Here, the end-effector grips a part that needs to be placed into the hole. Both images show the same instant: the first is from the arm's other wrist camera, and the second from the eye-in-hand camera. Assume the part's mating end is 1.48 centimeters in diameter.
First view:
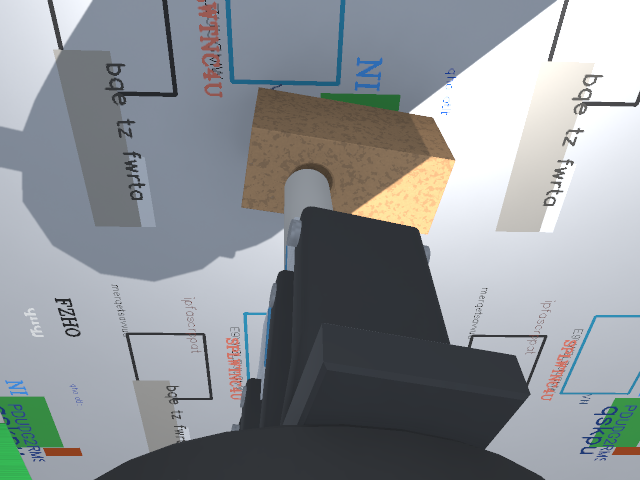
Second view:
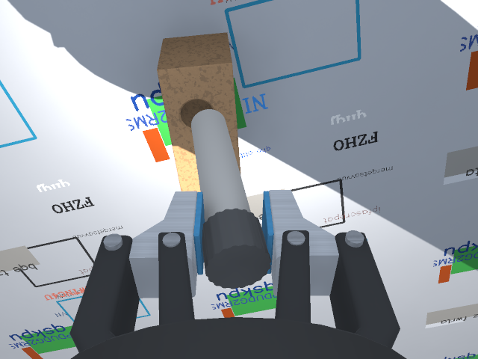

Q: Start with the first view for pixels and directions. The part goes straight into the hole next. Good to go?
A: No. Tilt the part's tail end 5° away from the camera, pivoting on its tip. Move the part 1.5 mm right and 5.6 mm away from the camera. Then slide it straight in.
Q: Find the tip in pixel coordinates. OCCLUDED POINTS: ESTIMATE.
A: [306, 188]
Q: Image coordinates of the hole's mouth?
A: [311, 184]
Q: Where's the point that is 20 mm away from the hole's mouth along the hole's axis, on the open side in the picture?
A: [312, 214]
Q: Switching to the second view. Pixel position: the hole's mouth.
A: [197, 115]
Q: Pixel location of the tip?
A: [208, 123]
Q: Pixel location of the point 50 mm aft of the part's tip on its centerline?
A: [224, 199]
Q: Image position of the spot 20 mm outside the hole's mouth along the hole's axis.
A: [197, 139]
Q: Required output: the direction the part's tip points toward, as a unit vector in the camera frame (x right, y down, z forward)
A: [-0.15, -0.61, 0.78]
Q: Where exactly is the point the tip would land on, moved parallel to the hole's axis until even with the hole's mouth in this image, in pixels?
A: [207, 109]
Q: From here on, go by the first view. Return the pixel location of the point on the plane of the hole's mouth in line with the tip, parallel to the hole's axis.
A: [306, 170]
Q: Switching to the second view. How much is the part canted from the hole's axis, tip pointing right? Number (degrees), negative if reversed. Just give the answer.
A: -5
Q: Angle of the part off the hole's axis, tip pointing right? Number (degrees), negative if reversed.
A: -5
